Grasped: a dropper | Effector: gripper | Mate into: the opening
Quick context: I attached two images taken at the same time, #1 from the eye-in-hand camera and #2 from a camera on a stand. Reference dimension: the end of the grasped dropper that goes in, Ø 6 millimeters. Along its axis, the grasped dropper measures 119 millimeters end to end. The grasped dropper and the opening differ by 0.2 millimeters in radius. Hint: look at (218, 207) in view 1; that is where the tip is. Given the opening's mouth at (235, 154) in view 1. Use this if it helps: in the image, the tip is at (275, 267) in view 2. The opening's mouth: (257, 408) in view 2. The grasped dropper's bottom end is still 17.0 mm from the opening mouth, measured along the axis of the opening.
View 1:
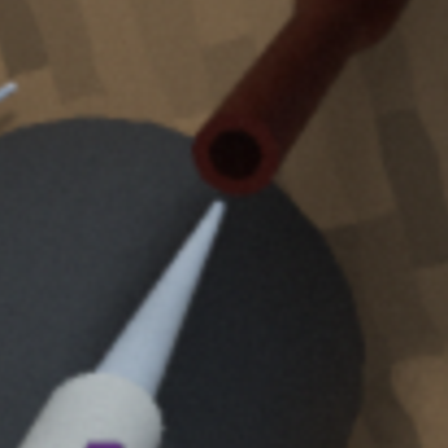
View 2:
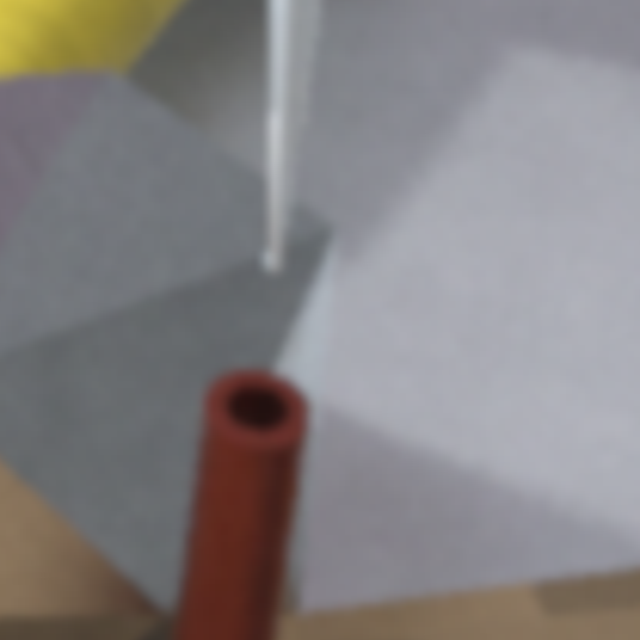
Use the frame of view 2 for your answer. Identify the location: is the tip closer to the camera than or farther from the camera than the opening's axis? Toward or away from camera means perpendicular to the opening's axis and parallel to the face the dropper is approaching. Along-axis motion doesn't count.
Farther

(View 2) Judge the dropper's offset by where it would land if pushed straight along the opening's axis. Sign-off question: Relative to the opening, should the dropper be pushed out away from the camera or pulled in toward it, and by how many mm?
In toward the camera, 2 mm

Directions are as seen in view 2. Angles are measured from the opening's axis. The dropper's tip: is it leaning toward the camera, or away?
toward

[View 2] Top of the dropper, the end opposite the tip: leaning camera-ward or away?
Away

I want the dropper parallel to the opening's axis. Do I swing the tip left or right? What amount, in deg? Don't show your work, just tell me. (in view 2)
Left, 2.5°
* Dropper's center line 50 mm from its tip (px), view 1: (114, 404)
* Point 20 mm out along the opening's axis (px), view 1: (191, 215)
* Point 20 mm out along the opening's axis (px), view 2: (278, 261)
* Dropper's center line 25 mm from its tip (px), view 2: (292, 62)
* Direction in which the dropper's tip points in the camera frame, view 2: [0.05, 0.82, 0.58]
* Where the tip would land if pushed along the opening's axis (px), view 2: (257, 391)
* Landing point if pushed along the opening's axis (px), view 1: (254, 156)

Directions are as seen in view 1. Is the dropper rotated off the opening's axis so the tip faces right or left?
Left

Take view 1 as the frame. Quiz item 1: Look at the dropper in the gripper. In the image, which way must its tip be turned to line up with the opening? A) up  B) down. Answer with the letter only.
A

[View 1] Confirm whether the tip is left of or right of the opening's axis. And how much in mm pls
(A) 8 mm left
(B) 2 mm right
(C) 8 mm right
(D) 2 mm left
B

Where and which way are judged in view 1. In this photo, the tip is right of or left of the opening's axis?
Right
